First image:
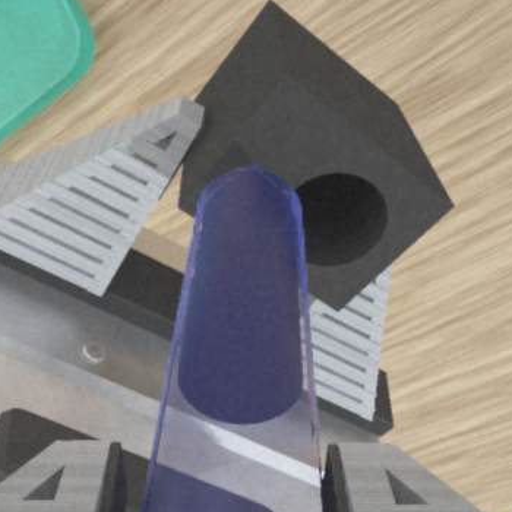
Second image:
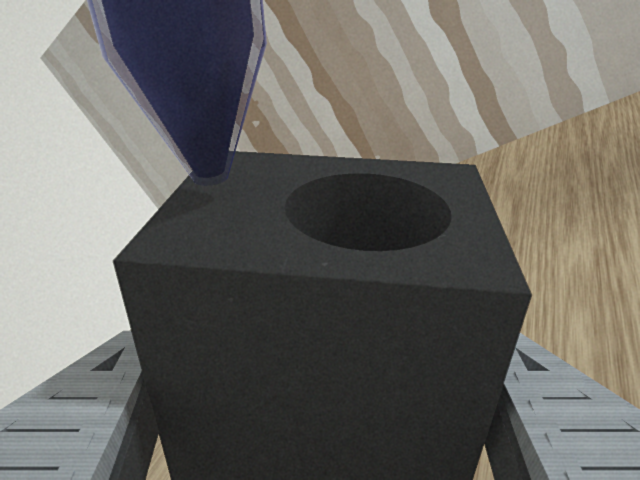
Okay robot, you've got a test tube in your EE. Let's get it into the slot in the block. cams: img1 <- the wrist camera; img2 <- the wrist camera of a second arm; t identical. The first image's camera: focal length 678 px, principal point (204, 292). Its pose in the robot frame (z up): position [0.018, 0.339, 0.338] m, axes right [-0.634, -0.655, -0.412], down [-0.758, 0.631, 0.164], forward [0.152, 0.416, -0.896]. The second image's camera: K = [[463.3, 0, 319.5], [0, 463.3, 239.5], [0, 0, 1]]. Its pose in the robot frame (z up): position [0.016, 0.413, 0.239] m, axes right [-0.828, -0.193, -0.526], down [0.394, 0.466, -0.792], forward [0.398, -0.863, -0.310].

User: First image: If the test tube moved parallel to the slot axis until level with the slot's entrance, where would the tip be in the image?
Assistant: (250, 168)

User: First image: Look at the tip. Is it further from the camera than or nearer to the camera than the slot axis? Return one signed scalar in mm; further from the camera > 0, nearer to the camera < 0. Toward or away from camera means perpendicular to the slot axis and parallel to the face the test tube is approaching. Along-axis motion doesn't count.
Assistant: -13

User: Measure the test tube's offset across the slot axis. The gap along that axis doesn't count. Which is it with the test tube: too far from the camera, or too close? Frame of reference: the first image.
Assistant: Too close to the camera, 13 mm.

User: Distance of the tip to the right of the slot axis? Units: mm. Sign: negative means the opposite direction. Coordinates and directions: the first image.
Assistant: -12

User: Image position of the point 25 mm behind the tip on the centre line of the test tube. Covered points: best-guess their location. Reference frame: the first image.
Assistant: (246, 259)

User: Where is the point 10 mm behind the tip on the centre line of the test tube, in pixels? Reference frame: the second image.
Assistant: (194, 86)

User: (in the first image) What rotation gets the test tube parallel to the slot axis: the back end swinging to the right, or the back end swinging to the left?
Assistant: right

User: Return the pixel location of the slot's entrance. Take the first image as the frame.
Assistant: (332, 221)

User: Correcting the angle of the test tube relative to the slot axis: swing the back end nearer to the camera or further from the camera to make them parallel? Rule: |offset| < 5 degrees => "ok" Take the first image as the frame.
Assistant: ok

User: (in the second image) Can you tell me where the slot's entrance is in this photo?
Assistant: (367, 206)

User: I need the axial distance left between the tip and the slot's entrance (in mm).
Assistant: 3 mm

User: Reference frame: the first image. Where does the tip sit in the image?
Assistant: (251, 175)

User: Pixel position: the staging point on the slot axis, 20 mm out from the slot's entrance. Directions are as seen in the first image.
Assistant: (350, 290)

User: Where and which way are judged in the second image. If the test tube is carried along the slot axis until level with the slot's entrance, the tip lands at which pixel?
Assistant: (213, 198)

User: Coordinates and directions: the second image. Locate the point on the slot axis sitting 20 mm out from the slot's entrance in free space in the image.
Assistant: (382, 7)

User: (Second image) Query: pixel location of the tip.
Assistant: (210, 178)

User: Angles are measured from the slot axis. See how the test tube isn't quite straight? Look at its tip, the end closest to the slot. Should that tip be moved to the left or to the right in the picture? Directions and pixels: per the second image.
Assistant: Left

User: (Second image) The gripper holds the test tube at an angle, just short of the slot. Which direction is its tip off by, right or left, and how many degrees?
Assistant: Right, 3 degrees
